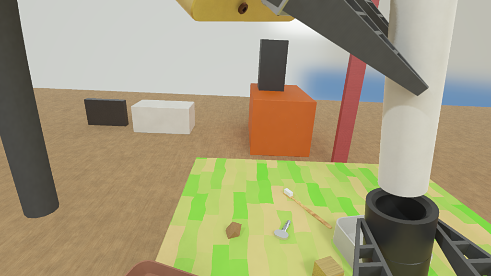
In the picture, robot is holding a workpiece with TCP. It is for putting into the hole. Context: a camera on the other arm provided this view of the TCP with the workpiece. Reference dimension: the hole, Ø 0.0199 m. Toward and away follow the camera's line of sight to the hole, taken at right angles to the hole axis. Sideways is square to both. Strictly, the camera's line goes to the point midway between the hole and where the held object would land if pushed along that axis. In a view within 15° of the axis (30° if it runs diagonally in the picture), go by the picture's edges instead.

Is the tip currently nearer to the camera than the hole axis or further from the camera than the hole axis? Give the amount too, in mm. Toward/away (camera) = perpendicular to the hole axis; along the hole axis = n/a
4.8 mm further

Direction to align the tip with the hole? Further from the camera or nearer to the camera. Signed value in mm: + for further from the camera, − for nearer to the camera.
-4.8

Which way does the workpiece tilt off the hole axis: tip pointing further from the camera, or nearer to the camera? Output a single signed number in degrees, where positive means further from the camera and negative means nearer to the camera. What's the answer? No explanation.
2
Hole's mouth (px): (400, 203)

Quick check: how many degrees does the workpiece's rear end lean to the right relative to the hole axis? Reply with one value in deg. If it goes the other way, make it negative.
0

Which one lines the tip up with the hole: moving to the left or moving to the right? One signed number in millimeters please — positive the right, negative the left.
0.3
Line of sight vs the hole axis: 57 deg
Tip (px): (401, 184)
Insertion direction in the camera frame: [0.11, 0.93, 0.35]
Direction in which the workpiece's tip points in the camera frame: [0.13, 0.92, 0.38]
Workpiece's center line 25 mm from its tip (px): (407, 133)
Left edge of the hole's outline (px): (375, 198)
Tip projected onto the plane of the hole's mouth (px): (400, 197)
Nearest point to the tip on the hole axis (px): (402, 189)
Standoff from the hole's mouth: 7.1 mm
